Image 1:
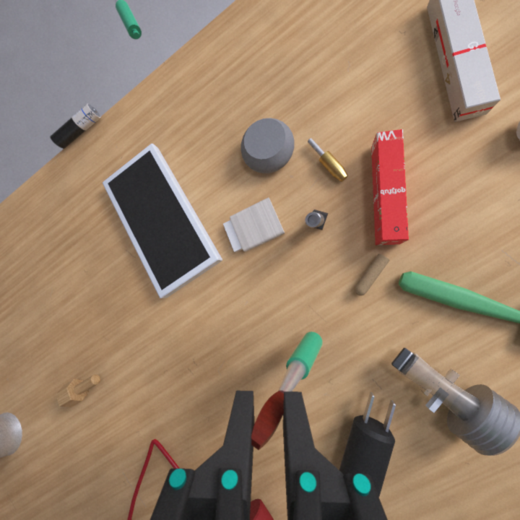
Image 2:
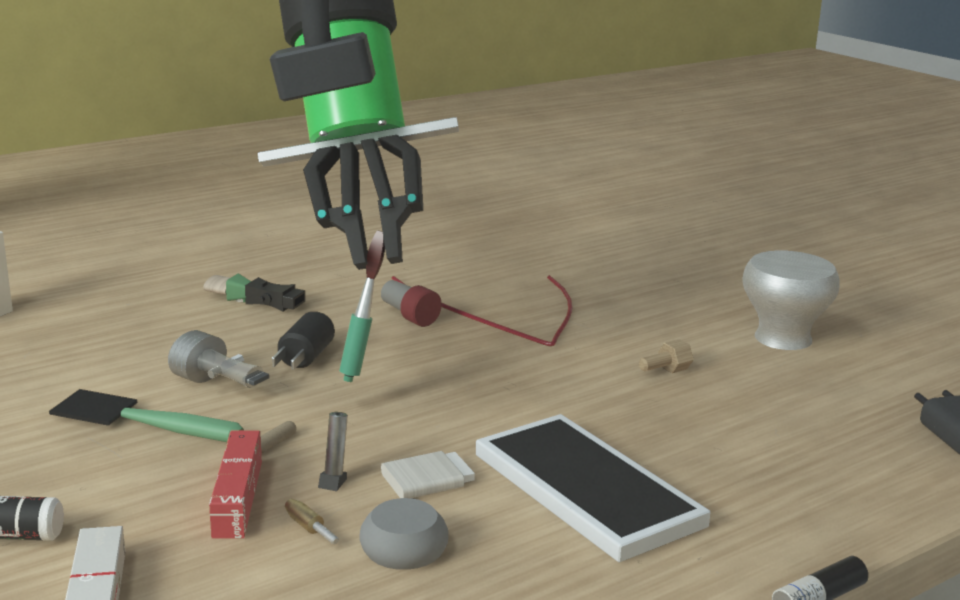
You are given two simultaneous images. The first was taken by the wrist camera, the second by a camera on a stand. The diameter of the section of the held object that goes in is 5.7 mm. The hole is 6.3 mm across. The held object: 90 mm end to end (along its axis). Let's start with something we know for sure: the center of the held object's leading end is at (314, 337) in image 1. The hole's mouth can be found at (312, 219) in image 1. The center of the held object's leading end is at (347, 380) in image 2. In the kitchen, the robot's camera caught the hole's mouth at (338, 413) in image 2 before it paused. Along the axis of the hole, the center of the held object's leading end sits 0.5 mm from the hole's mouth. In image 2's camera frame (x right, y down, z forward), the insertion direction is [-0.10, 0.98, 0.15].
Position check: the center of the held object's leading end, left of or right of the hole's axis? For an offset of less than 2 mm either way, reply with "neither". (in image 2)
right

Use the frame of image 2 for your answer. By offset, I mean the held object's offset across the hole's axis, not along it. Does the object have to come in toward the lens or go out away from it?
in

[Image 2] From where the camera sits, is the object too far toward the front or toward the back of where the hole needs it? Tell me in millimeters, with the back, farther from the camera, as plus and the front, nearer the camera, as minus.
+77 mm

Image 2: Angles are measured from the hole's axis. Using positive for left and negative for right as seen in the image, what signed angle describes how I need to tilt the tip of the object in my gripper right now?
-7°

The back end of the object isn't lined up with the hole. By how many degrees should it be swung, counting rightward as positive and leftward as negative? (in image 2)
-7°

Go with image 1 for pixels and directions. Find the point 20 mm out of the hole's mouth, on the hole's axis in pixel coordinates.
(308, 219)

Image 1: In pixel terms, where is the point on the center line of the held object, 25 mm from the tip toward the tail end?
(304, 355)

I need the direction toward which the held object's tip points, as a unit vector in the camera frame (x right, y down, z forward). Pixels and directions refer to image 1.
[0.42, -0.14, 0.89]

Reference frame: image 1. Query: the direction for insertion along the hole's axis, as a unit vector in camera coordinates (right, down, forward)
[0.30, -0.15, 0.94]

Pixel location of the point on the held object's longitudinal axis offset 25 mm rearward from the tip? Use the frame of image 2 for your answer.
(357, 339)

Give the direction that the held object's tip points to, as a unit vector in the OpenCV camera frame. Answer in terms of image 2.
[-0.23, 0.96, 0.14]

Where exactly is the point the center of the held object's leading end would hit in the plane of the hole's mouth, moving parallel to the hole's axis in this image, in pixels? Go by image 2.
(347, 381)

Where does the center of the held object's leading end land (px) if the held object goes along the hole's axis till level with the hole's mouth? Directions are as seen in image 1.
(314, 337)

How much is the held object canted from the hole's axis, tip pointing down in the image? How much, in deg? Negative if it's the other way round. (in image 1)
0
